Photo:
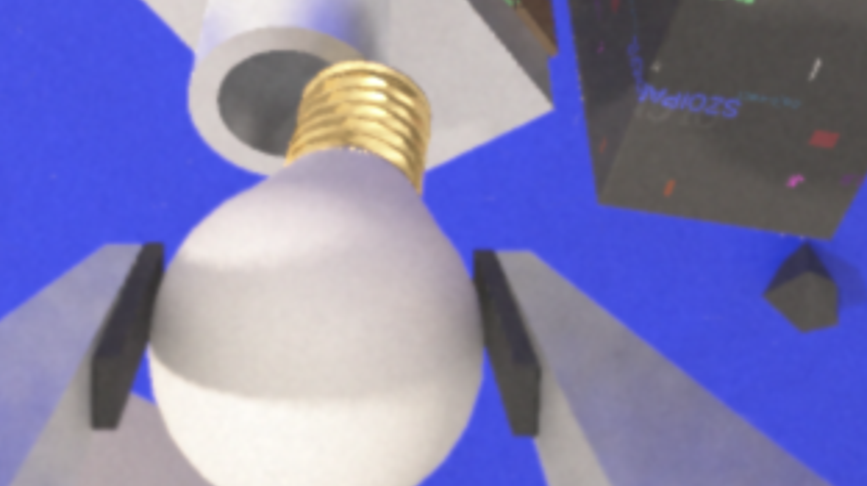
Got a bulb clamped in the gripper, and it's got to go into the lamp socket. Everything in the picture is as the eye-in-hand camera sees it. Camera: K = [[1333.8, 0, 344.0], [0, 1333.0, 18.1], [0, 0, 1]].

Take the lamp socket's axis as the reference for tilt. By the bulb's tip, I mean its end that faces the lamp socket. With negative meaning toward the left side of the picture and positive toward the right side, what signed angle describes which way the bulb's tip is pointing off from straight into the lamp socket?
+6°
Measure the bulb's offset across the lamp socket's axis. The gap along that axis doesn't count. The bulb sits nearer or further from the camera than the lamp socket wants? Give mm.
Nearer, 1.3 mm.
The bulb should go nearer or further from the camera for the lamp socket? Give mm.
Further, 1.3 mm.
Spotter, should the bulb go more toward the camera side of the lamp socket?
No
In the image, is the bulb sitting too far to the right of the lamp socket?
Yes
